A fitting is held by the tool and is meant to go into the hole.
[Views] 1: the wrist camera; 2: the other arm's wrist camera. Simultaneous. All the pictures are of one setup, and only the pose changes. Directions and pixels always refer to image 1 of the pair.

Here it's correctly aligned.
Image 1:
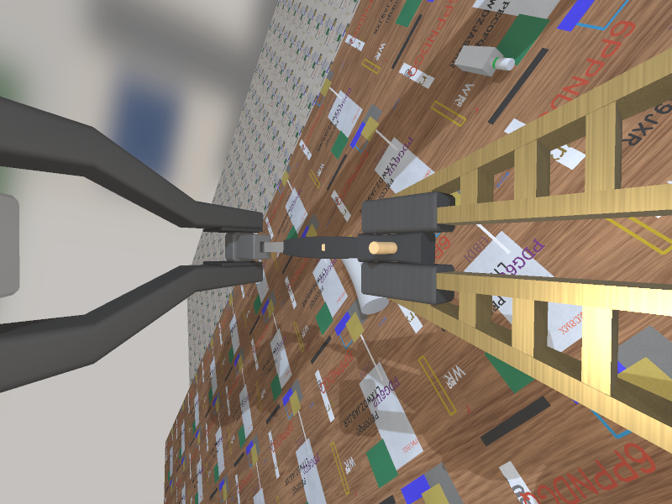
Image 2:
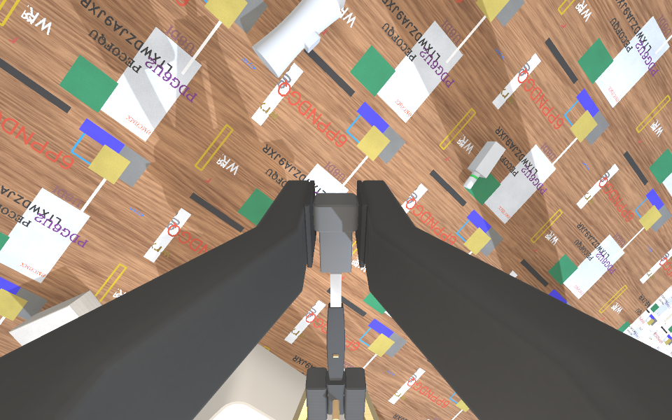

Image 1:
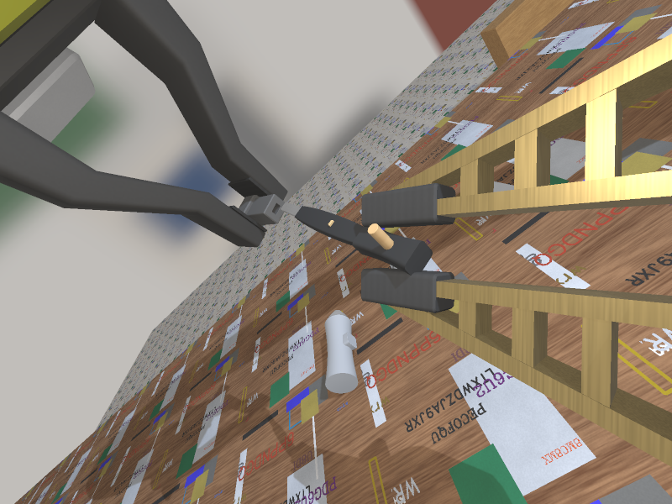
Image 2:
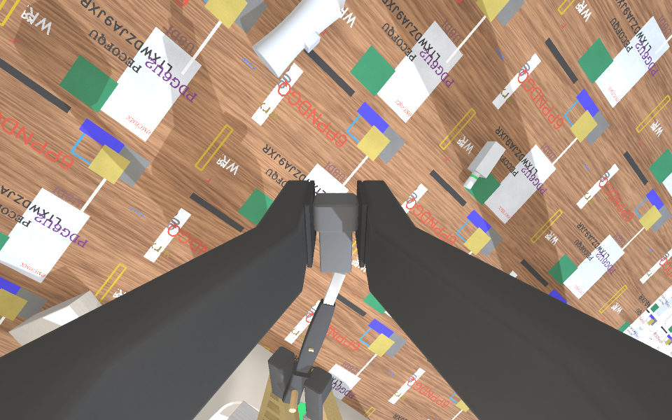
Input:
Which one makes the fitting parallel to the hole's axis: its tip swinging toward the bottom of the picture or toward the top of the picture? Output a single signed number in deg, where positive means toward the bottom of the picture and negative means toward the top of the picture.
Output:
13
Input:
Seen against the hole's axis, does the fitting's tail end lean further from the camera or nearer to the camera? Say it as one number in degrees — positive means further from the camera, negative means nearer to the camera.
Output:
-11
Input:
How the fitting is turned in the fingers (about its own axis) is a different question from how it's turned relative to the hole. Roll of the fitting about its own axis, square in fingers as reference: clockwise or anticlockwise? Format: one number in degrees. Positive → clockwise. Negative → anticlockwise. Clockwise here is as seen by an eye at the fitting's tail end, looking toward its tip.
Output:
32
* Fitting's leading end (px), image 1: (284, 206)
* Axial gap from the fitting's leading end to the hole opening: 3.3 mm

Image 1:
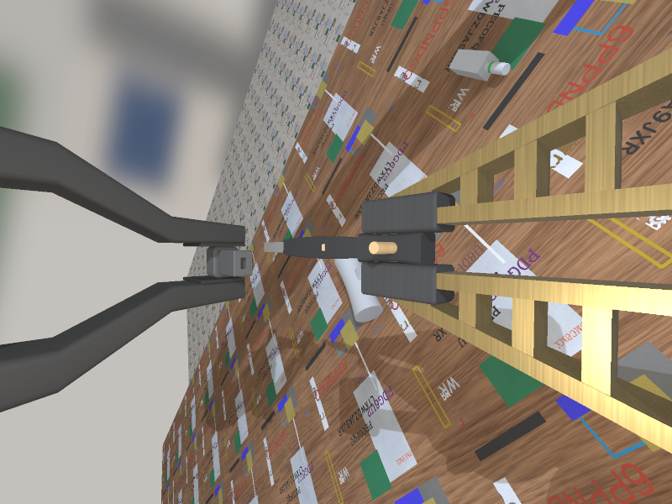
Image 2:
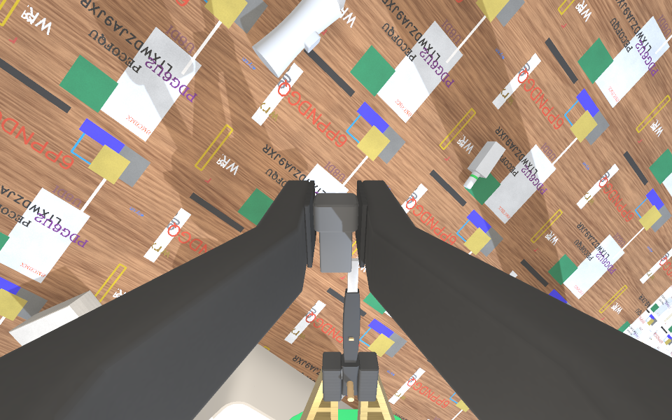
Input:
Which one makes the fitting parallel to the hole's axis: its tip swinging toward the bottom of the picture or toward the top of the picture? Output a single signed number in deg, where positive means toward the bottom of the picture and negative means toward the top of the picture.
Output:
0
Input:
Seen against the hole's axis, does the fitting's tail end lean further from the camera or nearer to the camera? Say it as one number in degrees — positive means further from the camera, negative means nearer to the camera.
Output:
0
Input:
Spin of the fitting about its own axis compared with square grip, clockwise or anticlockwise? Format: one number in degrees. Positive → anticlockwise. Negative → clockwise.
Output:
0
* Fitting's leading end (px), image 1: (266, 247)
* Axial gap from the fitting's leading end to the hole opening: 3.0 mm

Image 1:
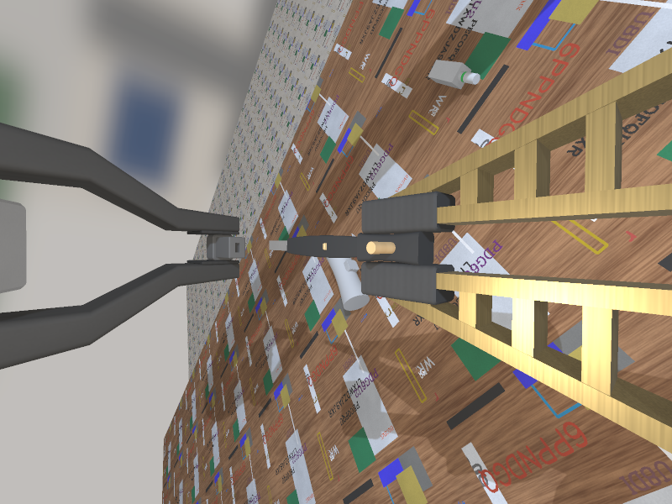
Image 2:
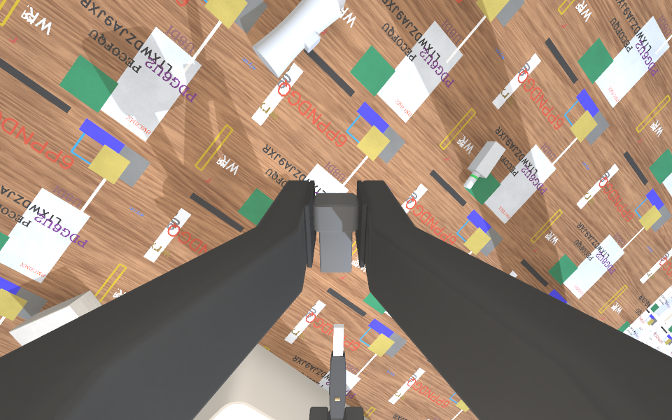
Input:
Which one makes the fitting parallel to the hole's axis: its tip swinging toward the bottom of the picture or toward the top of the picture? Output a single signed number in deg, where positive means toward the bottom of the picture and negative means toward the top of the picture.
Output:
1
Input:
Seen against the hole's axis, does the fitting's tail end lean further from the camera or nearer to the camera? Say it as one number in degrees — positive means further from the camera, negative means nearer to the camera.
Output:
-2
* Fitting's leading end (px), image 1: (271, 245)
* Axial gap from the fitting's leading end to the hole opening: 27.9 mm

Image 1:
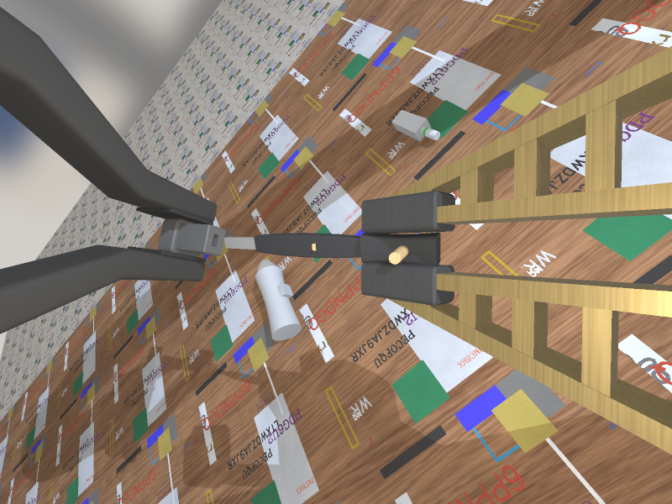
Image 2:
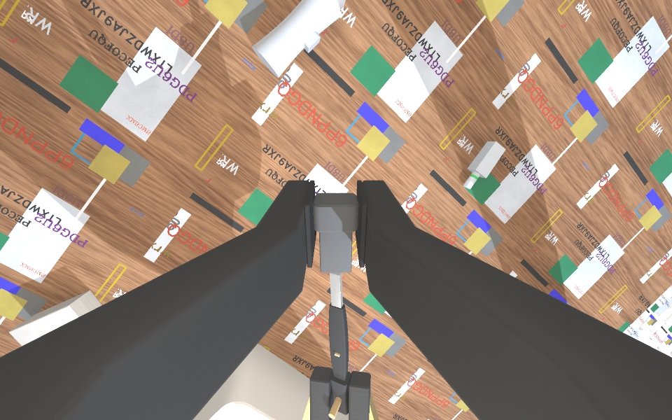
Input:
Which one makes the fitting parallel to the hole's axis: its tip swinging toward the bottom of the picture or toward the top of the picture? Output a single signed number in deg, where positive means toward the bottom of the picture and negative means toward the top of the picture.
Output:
-2
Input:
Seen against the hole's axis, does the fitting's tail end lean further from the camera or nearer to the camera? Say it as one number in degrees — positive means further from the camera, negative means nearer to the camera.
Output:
0
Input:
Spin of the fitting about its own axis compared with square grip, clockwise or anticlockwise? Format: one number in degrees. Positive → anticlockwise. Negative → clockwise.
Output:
14
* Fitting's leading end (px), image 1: (226, 242)
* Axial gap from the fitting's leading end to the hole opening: 3.9 mm

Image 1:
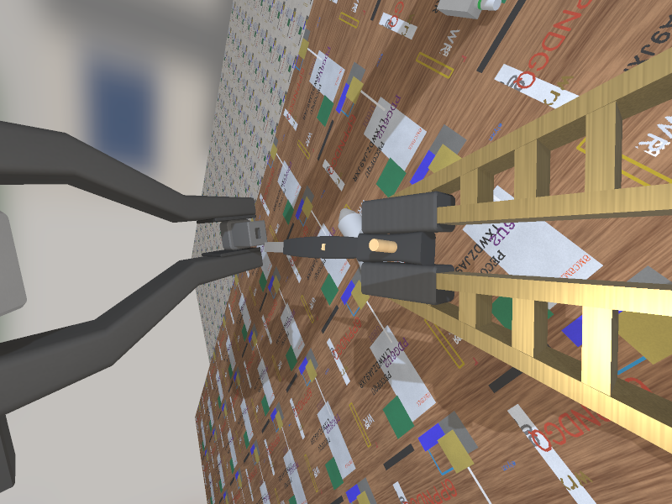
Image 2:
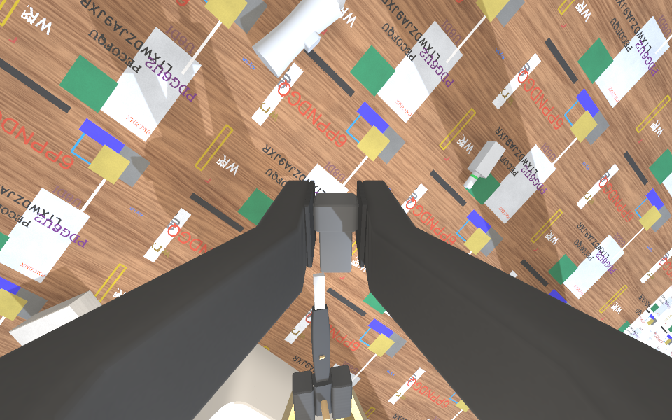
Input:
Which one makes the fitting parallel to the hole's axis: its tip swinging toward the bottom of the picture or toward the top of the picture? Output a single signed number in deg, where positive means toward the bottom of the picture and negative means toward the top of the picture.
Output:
0
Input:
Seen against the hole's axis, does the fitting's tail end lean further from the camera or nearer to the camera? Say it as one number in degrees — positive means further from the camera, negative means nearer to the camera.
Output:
0
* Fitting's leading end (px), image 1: (266, 247)
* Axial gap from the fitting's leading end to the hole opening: 4.0 mm
